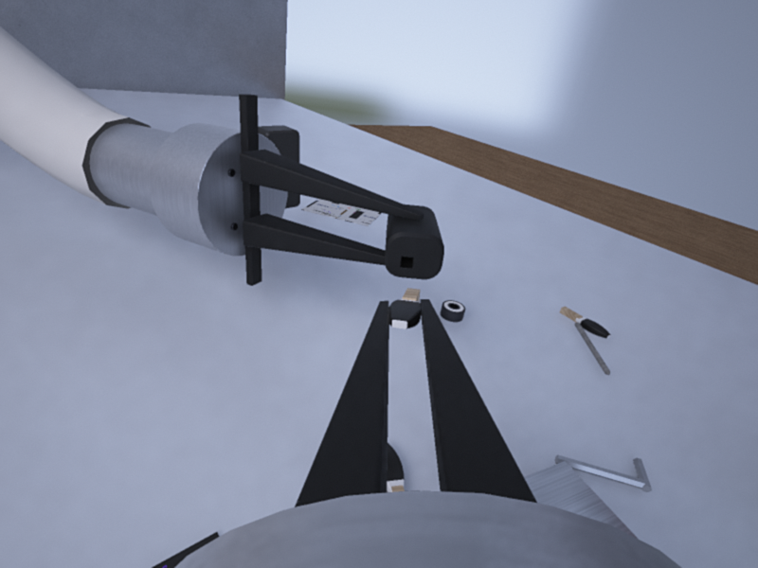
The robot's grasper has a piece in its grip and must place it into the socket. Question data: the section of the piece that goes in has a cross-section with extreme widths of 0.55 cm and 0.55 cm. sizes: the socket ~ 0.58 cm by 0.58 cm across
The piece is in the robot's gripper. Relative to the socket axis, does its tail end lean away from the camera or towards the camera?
towards

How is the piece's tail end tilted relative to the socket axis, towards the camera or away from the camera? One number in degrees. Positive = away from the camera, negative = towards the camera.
-14

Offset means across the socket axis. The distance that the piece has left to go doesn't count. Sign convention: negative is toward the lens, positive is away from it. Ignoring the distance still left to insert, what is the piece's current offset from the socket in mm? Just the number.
4

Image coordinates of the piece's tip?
(413, 294)

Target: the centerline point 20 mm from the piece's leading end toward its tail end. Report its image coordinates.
(408, 306)

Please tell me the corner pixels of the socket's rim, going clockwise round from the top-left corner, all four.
(401, 256), (413, 257), (412, 268), (400, 267)

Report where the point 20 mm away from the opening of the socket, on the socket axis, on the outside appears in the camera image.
(408, 279)

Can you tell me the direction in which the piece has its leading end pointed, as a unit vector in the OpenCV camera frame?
[0.18, -0.20, 0.96]

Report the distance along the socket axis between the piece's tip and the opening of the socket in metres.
0.027 m

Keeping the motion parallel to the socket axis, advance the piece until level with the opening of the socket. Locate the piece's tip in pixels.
(411, 270)

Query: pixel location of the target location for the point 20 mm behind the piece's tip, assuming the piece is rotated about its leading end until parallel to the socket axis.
(415, 317)
